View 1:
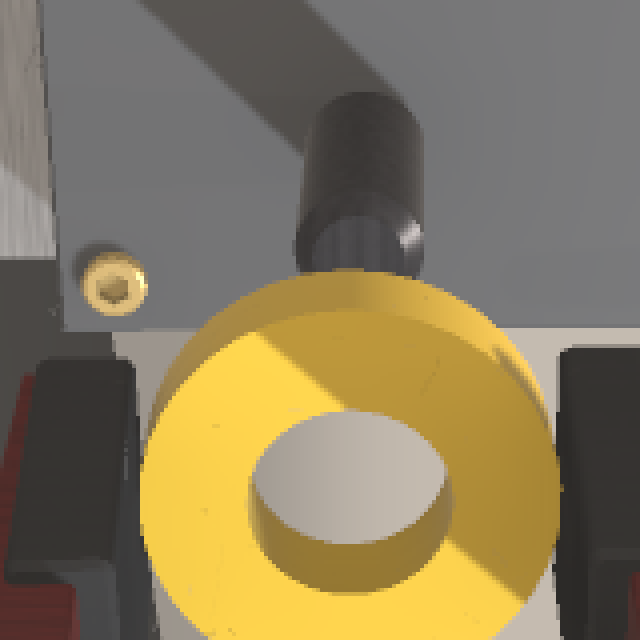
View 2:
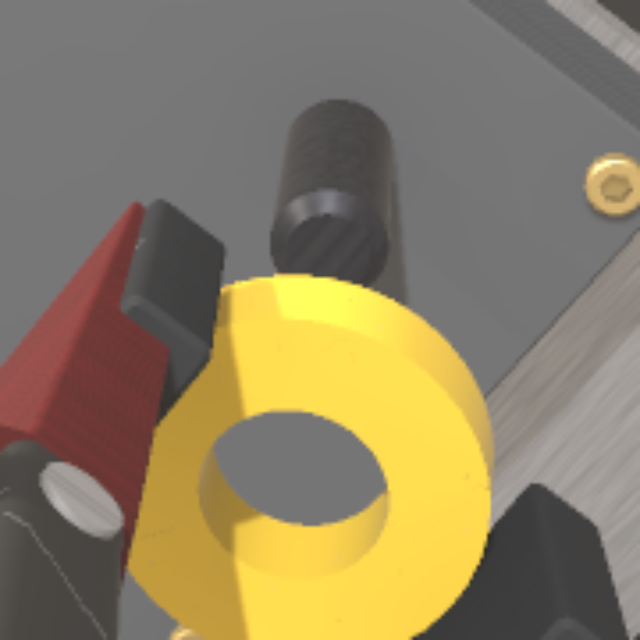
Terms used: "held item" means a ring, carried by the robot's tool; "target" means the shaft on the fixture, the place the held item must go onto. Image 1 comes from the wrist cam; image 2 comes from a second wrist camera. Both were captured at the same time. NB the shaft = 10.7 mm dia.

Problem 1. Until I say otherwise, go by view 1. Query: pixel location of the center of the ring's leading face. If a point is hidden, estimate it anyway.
x=348, y=456

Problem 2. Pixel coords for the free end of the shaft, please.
x=358, y=258

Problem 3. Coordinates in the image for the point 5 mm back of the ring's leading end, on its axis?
x=349, y=489

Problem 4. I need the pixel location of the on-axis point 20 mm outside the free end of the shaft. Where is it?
x=352, y=373

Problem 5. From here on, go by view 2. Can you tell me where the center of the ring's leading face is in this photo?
x=304, y=445

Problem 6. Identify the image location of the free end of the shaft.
x=328, y=253

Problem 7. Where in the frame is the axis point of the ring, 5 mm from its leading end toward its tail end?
x=296, y=480

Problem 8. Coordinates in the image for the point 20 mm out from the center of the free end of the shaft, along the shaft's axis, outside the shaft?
x=316, y=360

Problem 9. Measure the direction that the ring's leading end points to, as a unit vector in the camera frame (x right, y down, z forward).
[0.13, -0.30, 0.95]

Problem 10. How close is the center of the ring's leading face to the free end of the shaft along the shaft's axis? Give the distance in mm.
33 mm

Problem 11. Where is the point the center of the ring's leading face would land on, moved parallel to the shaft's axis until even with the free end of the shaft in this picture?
x=325, y=255

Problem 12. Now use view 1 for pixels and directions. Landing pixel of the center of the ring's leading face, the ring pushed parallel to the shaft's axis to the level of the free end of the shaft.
x=359, y=254

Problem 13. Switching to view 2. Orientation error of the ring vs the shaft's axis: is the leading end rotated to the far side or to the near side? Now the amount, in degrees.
1° to the near side

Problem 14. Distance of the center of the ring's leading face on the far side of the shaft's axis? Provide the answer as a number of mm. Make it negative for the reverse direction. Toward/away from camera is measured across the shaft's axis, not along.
0

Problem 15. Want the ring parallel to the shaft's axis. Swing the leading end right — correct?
no

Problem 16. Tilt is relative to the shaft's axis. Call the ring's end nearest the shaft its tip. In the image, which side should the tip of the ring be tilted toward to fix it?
Left

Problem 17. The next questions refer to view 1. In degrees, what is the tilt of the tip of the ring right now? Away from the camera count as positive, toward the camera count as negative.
+3°

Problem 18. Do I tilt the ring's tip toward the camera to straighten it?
Yes.

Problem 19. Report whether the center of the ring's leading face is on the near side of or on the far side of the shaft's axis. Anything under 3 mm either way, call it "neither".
neither
